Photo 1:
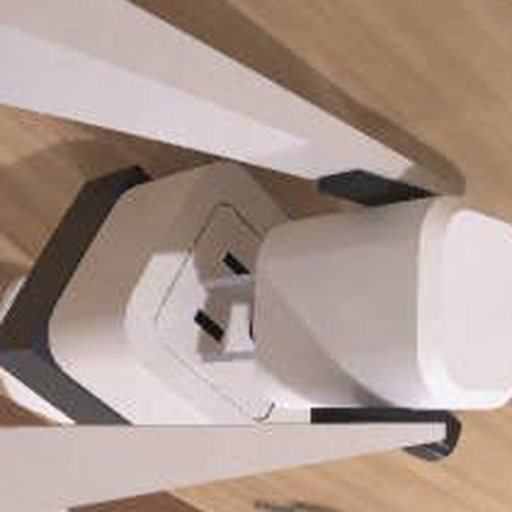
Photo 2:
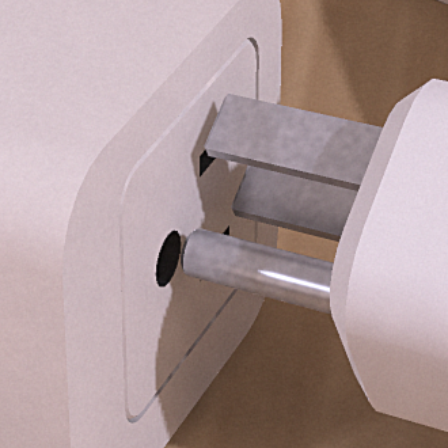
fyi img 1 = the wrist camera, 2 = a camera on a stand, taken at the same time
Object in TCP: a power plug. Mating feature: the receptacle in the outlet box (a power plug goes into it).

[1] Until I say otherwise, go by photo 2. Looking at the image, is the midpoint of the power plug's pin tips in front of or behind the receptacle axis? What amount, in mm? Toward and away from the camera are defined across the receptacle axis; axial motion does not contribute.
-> In front, 1.4 mm

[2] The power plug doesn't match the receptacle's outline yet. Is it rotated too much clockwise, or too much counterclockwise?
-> It's rotated too much counterclockwise.

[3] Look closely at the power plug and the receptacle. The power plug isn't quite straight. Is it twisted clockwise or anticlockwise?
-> anticlockwise

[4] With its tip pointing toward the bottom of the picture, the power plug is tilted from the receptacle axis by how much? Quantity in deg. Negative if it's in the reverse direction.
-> 0.0

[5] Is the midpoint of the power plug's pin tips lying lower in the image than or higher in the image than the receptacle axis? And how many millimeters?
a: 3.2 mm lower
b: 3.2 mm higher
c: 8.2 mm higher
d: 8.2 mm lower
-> b
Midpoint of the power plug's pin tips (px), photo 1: [236, 325]
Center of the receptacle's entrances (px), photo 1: [241, 313]
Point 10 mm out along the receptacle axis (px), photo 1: [277, 309]
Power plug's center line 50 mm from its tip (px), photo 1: [459, 305]
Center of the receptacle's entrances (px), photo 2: [193, 227]
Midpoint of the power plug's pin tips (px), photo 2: [210, 199]
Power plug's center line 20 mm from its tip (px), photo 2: [406, 248]
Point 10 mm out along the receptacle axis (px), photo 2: [288, 252]
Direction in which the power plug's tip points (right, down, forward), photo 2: [-0.85, -0.21, 0.49]
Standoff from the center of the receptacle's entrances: 1.4 mm
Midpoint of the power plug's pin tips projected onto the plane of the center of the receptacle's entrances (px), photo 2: [196, 195]
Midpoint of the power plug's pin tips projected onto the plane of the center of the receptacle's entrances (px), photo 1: [231, 325]

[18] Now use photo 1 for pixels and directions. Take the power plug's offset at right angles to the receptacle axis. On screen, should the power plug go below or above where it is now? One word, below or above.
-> above

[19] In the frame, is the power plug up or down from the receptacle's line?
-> It's down from the line in the frame.
